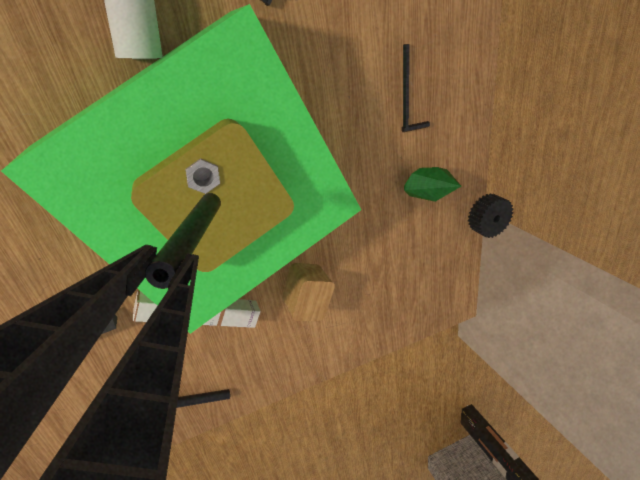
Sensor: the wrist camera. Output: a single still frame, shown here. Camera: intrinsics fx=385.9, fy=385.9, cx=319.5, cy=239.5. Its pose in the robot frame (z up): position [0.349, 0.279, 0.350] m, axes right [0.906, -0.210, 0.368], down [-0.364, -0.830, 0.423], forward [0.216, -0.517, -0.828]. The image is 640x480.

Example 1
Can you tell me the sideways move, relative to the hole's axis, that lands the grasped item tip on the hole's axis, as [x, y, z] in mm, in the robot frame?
[1.4, 2.6, 0.0]
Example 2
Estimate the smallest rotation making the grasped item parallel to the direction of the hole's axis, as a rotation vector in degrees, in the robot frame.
[8, 17, 0]
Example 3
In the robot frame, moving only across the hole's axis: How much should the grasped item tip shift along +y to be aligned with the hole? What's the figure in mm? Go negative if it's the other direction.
2.6
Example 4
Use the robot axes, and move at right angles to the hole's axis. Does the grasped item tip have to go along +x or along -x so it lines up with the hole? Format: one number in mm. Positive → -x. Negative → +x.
-1.4
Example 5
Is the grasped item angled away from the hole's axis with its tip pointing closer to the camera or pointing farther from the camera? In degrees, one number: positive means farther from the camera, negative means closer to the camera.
9
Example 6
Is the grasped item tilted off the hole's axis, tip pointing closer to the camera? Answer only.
no
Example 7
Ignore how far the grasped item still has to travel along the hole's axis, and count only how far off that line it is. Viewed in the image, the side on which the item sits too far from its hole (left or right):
Left
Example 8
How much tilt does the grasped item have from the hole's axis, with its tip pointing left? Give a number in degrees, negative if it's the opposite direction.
-17
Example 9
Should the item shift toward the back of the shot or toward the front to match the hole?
Toward the front
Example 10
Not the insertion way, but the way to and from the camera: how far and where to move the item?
2.6 mm closer to the camera
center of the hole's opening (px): (203, 177)
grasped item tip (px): (211, 202)
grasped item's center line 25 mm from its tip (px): (201, 216)
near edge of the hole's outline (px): (199, 167)
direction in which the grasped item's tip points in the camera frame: [-0.06, -0.39, 0.92]
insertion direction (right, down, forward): [-0.37, -0.42, 0.83]
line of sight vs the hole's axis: 18°
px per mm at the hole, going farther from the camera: 1.5
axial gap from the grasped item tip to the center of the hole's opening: 41.2 mm
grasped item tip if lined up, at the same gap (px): (211, 197)
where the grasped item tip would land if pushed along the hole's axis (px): (202, 181)
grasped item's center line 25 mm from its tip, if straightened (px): (217, 218)
